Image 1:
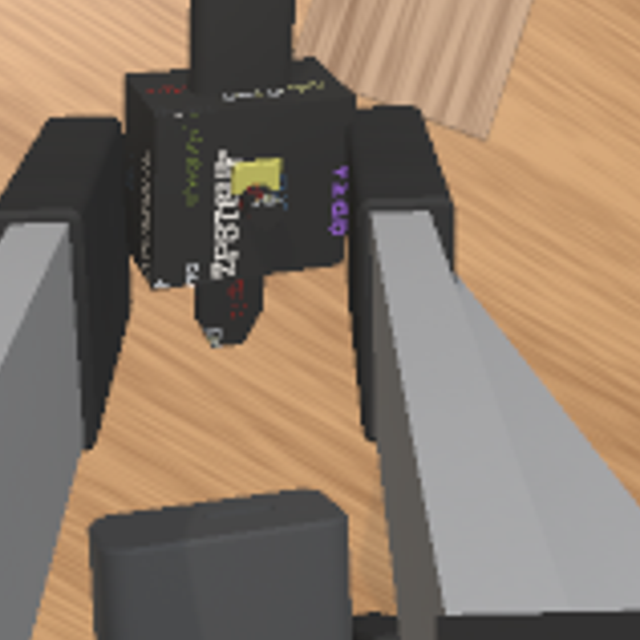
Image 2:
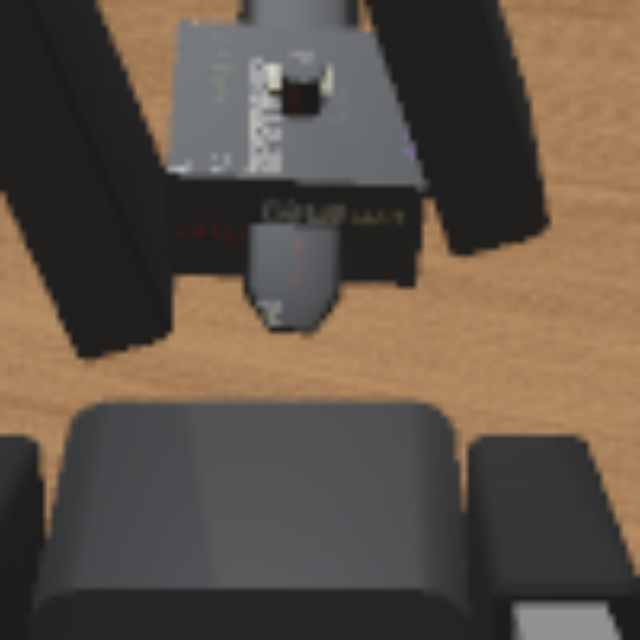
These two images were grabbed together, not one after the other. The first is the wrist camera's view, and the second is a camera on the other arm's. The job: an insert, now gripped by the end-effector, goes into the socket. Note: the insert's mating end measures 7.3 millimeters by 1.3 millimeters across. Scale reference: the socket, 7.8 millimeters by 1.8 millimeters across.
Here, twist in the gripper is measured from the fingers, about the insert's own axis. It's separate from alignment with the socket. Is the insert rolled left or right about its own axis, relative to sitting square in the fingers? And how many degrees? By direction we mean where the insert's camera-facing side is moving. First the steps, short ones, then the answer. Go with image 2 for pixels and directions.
Across its tip, its midline runs from (267, 329) to (315, 332)
Square in the fingers, that would run from (268, 335) to (314, 326)
So it's rolled about 21° right
=> 21° right
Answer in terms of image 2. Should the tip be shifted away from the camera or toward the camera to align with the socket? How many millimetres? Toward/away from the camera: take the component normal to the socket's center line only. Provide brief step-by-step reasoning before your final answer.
Image 2: tip at (291, 330), socket at (302, 486)
Image 1: tip at (227, 344), socket at (240, 511)
Let g be the gap along the axis, d the offset away from image 2's camera, and s the offset to the right in image 2
s ≈ -1.2 mm
In image 2 it looks 11.5 mm out along the axis: 0.5 g - 0.87 d - 0.01 s = 11.5
In image 1 it looks 16.8 mm out along the axis: 0.95 g + 0.3 d + 0.09 s = 16.8
Solving: g = 18.6 mm, d = -2.5 mm
=> 2.5 mm away
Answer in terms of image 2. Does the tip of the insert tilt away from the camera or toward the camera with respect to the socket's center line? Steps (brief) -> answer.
Tip at (291, 330)
30 mm back along its center line: (298, 67)
If it were straight, that would be at (299, 171)
The difference has a component of 110.7 px toward the camera
At about 11.33 px/mm, that's 110.7 / 11.33 = 9.8 mm
Its rear end leans asin(9.8 / 30) = 19° that way, so its tip points away from the camera
=> away
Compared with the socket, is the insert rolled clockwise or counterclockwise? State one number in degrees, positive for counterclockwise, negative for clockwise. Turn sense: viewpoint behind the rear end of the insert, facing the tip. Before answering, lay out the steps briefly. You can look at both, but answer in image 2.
Across its tip, its midline runs from (267, 329) to (315, 332)
Matched to the socket, that would run from (267, 330) to (315, 330)
So it's rolled about 4° counterclockwise
=> 4
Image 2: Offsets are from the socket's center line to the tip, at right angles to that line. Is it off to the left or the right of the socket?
left
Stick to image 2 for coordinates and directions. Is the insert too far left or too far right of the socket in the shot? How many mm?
Left, 1.2 mm
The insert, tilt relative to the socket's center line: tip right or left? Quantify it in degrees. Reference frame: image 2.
1° right
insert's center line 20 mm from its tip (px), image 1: (235, 168)
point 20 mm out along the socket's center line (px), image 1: (230, 325)
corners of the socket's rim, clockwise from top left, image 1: (202, 513), (272, 504), (277, 509), (206, 519)
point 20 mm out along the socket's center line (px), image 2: (307, 353)
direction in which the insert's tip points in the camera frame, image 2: [0.00, 0.75, -0.66]
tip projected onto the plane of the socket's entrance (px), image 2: (285, 453)
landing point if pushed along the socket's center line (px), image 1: (236, 520)
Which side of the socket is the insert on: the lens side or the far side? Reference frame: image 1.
the lens side
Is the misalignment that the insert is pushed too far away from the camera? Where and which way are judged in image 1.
No
